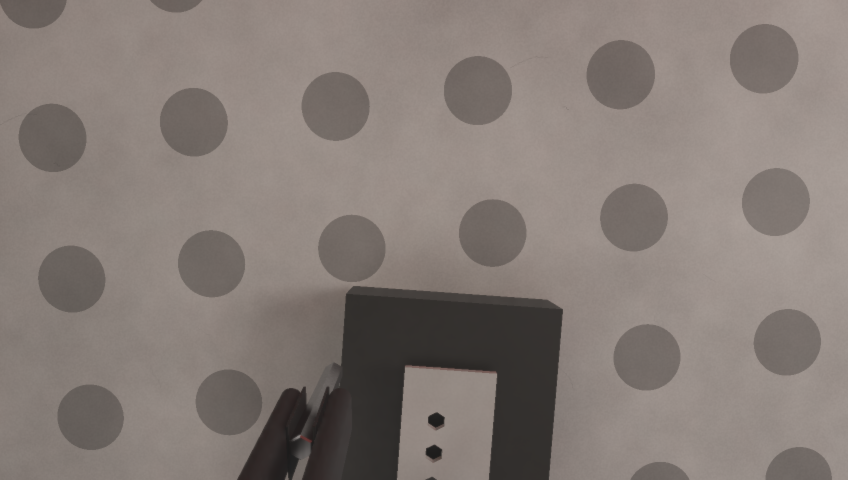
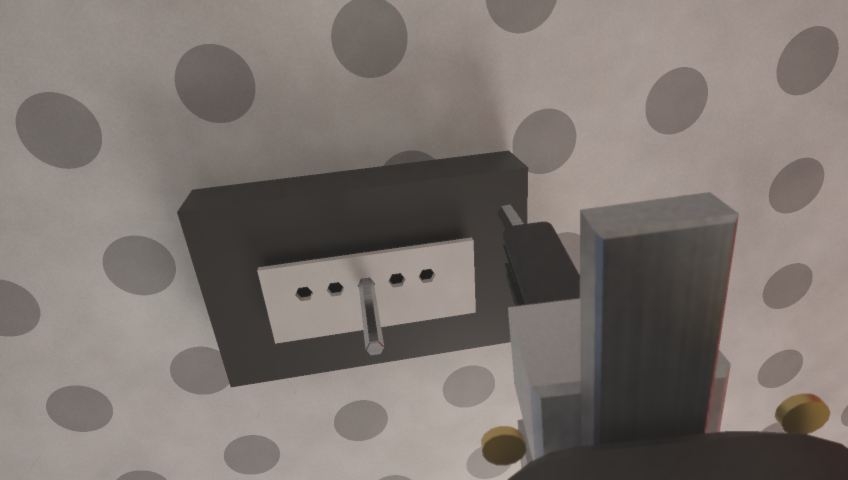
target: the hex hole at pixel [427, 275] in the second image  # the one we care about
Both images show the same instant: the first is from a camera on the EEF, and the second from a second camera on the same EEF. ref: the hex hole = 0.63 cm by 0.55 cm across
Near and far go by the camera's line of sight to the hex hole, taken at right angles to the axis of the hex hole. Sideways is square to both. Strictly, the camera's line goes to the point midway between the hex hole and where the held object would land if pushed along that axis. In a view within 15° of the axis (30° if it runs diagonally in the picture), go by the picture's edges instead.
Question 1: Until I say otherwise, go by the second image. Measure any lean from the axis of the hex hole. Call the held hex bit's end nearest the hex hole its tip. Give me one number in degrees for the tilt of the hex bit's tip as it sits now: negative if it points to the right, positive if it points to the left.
-4°

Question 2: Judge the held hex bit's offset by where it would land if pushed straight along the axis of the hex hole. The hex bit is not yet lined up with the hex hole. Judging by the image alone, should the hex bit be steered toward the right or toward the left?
Toward the left

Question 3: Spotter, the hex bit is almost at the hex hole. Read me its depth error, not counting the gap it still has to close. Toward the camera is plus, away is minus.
+20.8 mm
